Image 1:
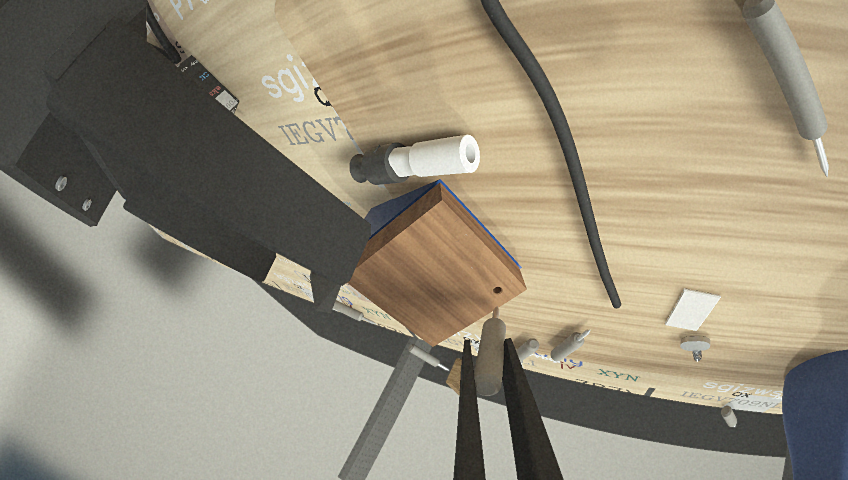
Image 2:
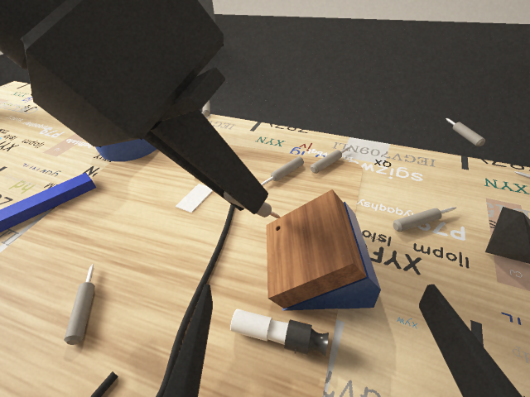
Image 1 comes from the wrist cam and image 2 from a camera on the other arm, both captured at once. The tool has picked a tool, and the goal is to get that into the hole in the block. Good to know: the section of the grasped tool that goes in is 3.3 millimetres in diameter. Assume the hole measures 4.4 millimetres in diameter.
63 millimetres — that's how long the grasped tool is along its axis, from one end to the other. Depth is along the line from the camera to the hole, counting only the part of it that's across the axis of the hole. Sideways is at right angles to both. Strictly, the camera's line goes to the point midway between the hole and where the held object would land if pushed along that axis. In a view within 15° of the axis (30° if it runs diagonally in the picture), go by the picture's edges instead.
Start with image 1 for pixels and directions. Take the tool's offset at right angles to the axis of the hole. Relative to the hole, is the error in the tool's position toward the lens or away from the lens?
Away from the lens

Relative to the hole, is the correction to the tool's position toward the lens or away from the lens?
Toward the lens

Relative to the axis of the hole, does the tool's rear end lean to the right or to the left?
left

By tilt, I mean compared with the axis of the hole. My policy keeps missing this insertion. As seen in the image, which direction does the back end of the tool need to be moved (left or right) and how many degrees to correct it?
Right, 9.1 degrees

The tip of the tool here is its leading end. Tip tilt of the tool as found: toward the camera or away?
As found, the tip is tilted 18.5° away from the camera.

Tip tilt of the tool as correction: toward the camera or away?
As correction, the tip should be tilted 18.5° toward the camera.
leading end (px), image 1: [496, 306]
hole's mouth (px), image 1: [497, 290]
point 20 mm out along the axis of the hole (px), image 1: [504, 319]
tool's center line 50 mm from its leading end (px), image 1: [489, 366]
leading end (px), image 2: [280, 217]
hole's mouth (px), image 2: [277, 228]
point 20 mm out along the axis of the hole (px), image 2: [262, 214]
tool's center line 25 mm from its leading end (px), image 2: [262, 209]
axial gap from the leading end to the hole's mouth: 2.9 mm
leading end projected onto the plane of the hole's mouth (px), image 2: [282, 219]
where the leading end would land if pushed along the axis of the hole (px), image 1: [496, 302]

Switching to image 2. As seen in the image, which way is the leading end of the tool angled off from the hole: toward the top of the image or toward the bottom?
top
